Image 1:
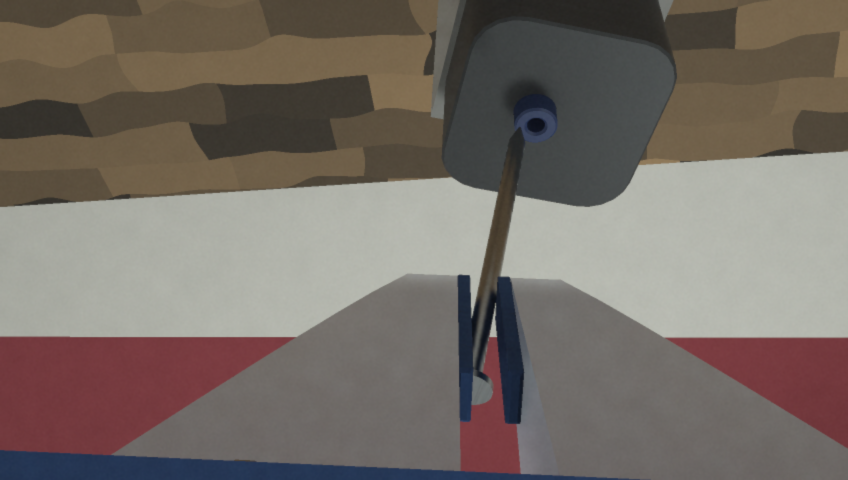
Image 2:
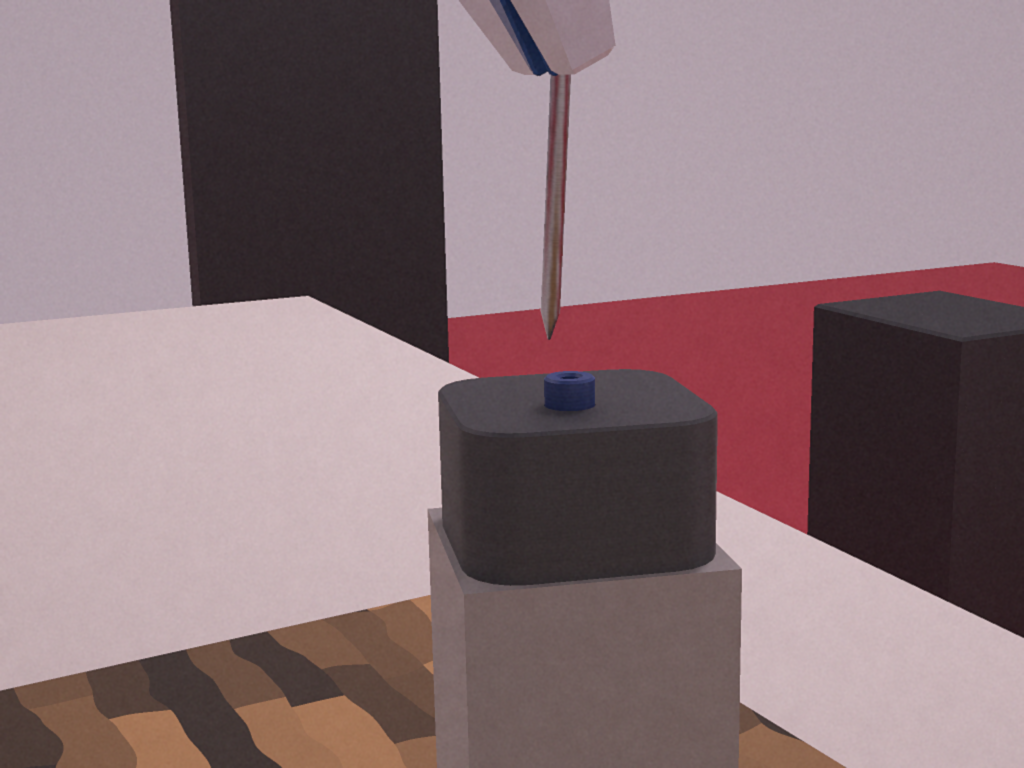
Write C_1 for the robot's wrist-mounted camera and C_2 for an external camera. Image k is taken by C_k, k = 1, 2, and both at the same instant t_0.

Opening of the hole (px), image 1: [536, 126]
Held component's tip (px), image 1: [519, 127]
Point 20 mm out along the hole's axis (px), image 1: [541, 198]
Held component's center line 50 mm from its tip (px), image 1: [476, 345]
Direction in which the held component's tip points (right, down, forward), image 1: [0.19, -0.68, 0.71]
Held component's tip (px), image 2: [549, 339]
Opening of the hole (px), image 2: [569, 375]
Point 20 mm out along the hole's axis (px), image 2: [567, 248]
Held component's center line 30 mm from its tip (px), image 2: [557, 141]
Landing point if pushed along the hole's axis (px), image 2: [549, 383]
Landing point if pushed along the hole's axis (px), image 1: [518, 104]
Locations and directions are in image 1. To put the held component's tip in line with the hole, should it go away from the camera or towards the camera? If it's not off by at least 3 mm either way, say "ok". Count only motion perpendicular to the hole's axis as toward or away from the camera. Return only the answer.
Away
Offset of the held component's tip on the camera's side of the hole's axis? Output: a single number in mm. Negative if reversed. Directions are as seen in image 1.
5
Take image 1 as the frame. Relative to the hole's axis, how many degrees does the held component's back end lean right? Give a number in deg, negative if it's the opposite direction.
-8.3
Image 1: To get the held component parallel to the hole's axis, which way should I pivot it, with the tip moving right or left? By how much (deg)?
Left, 8.3°
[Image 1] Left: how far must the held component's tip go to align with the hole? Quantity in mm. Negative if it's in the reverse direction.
-3
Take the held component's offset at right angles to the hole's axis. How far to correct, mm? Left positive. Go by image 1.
-3 mm
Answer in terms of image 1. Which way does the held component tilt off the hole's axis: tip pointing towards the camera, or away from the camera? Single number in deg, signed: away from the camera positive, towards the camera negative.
1.2
